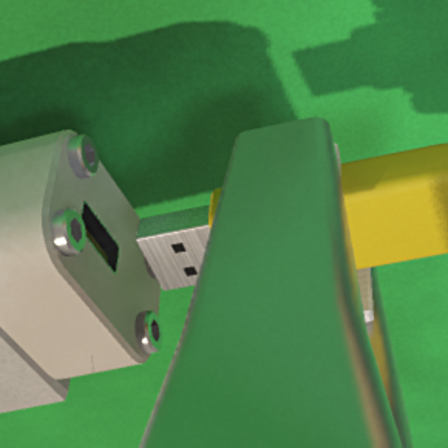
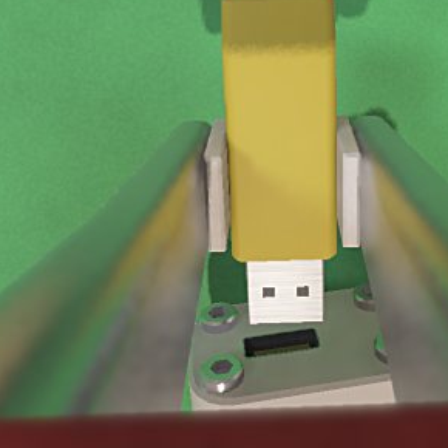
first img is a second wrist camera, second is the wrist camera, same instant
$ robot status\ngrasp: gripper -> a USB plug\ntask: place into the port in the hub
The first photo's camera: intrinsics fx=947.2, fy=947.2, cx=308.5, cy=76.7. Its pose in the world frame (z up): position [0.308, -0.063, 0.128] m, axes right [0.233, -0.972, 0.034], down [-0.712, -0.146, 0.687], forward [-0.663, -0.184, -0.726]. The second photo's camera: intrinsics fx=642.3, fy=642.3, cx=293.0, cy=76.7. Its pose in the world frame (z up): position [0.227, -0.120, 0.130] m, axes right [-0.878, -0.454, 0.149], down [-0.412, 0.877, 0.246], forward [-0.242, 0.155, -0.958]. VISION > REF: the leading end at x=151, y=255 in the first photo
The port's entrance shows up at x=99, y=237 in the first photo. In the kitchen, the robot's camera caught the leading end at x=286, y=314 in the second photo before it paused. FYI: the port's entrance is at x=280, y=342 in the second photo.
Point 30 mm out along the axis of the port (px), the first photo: x=279, y=197
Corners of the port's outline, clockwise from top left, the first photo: x=84, y=201, x=118, y=247, x=115, y=273, x=79, y=227
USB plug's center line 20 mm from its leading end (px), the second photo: x=283, y=201
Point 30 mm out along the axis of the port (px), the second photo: x=269, y=182
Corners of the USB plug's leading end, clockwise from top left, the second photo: x=249, y=307, x=322, y=305, x=324, y=322, x=248, y=324
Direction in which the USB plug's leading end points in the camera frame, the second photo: [0.02, 0.97, 0.25]
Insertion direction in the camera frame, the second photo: [0.06, 0.96, 0.26]
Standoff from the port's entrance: 8.9 mm
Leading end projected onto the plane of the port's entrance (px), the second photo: x=289, y=361
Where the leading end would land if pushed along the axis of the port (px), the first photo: x=98, y=266
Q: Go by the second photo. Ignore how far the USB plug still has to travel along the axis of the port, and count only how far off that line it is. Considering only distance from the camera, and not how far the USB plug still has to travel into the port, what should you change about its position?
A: Move it farther from the camera
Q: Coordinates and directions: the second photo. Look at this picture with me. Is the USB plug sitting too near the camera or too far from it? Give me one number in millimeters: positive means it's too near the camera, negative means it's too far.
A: +4.9 mm
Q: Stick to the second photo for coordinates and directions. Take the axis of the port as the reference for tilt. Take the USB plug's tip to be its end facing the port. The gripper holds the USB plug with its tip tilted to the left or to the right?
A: The tip is tilted to the left.
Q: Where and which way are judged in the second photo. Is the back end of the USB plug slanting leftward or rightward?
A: It slants rightward.
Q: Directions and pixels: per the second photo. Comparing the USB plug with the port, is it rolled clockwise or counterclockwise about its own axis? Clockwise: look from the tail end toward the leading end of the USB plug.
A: Clockwise
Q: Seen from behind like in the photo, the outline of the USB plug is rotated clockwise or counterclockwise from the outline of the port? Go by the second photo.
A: clockwise
